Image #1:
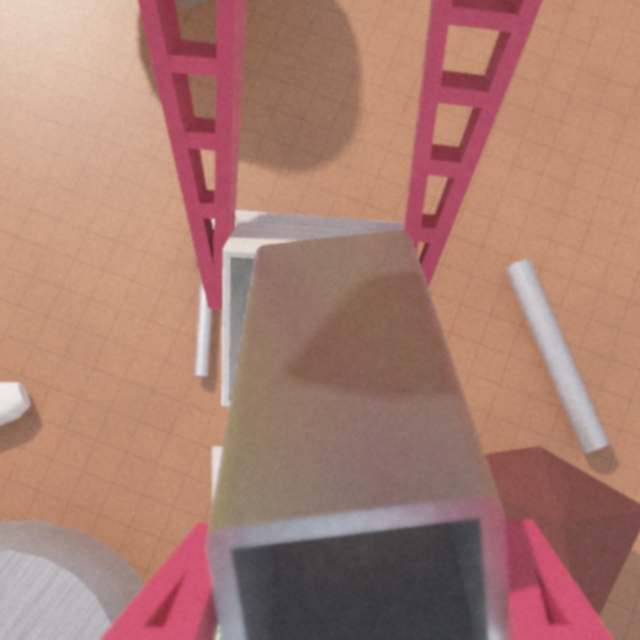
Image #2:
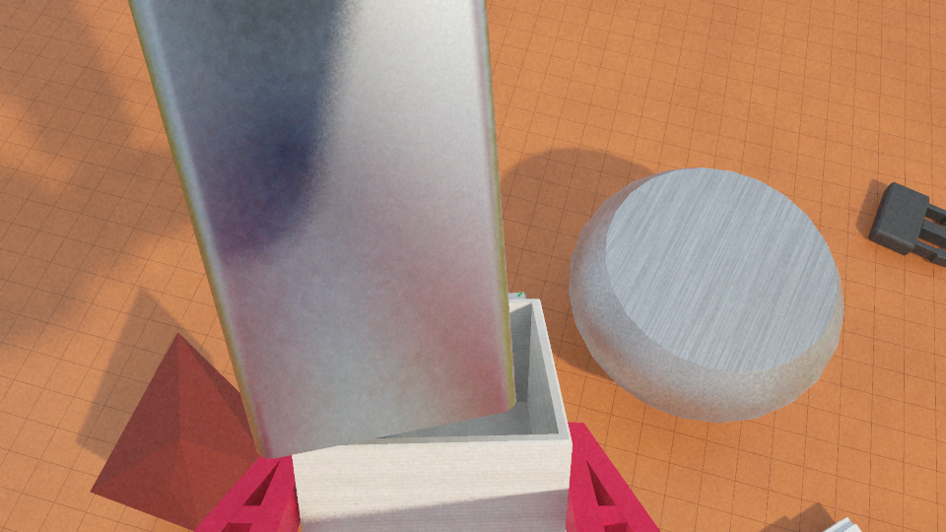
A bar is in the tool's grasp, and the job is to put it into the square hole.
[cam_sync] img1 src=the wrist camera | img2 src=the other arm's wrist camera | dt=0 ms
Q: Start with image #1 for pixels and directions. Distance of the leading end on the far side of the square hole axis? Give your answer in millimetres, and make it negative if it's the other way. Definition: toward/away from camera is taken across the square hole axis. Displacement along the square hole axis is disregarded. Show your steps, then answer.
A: Image #1: leading end at (340, 310), square hole at (307, 335)
Image #2: leading end at (378, 359), square hole at (432, 362)
Let g be the gap along the axis, d the offset away from image #1's camera, and s the offset to the right in image #1
s ≈ 5.5 mm
In image #1 it looks -6.3 mm out along the axis: 0.39 g + 0.92 d - 0.03 s = -6.3
In image #2 it looks 0.6 mm out along the axis: 0.81 g + 0.57 d + 0.09 s = 0.6
Solving: g = 6.9 mm, d = -9.6 mm
Answer: -9.6
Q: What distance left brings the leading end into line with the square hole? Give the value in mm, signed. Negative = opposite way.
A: 5.5
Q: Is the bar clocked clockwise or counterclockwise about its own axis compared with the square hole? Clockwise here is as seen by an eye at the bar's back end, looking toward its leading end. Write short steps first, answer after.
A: Across its leading end, its midline runs from (264, 319) to (417, 302)
Matched to the square hole, that would run from (263, 307) to (417, 313)
So it's rolled about 9° counterclockwise
Answer: Counterclockwise
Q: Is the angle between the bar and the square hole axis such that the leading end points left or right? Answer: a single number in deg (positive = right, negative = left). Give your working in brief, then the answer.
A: Leading end at (340, 310)
50 mm back along its center line: (350, 428)
If it were straight, that would be at (320, 429)
The difference has a component of 29.7 px right
At about 6.74 px/mm, that's 29.7 / 6.74 = 4.4 mm
Its back end leans asin(4.4 / 50) = 5° that way, so its leading end points left
Answer: -5
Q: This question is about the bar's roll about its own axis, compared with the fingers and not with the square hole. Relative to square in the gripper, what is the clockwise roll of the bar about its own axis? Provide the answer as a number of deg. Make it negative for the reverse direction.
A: -4
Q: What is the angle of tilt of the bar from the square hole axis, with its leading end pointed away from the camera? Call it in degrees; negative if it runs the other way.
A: 1
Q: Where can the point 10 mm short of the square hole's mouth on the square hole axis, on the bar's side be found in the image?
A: (302, 355)
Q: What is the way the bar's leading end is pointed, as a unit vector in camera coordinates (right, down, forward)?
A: [-0.09, -0.34, 0.94]
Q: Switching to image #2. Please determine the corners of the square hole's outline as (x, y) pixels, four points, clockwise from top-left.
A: (333, 306), (532, 302), (559, 433), (305, 440)
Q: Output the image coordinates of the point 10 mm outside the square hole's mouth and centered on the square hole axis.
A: (431, 302)
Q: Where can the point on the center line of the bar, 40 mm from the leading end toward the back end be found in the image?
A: (323, 47)
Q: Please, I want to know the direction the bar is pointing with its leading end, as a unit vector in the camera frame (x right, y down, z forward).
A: [0.08, 0.87, 0.49]
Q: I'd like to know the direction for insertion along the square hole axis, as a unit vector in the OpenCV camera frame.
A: [-0.01, 0.88, 0.48]
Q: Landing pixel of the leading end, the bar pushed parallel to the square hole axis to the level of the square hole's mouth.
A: (380, 402)
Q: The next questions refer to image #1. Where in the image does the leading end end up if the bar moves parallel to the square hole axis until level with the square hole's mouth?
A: (342, 298)
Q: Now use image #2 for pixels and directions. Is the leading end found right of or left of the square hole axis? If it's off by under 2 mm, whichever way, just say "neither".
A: Left
